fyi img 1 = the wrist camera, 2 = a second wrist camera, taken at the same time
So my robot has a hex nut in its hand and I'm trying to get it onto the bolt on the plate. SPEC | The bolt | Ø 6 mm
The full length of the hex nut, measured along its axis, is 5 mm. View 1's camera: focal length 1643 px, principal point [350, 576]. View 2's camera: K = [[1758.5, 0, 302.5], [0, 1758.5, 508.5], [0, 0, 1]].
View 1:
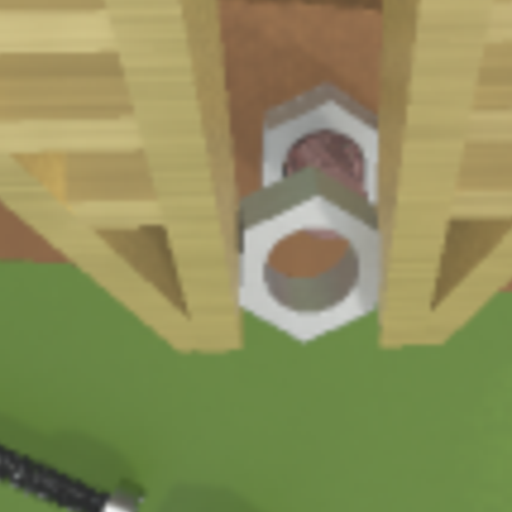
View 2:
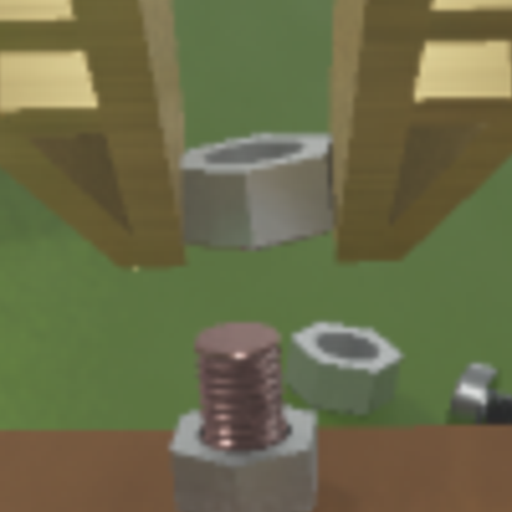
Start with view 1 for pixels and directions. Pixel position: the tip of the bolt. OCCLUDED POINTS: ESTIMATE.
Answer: [330, 204]
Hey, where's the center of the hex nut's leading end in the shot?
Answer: [303, 236]
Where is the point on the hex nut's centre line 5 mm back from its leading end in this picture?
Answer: [311, 270]
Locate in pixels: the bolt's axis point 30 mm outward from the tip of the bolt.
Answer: [358, 391]
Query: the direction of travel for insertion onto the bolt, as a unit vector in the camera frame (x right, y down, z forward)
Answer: [-0.07, -0.56, 0.83]
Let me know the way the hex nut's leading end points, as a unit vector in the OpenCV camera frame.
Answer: [-0.13, -0.63, 0.77]
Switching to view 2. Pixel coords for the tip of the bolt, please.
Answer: [237, 337]
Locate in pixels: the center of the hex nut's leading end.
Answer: [264, 229]
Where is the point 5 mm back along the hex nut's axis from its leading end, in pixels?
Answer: [254, 153]
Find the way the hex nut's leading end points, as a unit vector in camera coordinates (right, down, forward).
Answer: [0.12, 0.91, 0.39]
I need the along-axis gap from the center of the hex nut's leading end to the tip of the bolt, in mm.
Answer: 7.8 mm
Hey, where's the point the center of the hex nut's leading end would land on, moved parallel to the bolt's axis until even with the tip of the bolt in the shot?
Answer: [271, 339]
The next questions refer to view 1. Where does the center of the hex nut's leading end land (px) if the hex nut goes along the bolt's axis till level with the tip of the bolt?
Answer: [299, 195]
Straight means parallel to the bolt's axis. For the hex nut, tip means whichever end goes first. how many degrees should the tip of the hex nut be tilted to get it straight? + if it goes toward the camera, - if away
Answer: -5.3°
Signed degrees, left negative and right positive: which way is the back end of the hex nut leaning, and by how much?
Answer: +3.1°
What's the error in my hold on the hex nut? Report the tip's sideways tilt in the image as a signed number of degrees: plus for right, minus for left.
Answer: -3.1°
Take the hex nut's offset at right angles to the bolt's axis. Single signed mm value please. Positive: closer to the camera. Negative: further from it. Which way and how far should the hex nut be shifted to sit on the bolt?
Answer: -1.0
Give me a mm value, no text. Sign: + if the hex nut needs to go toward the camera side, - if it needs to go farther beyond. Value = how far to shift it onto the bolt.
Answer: -1.0
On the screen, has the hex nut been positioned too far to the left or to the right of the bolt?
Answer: It has been positioned too far to the left.
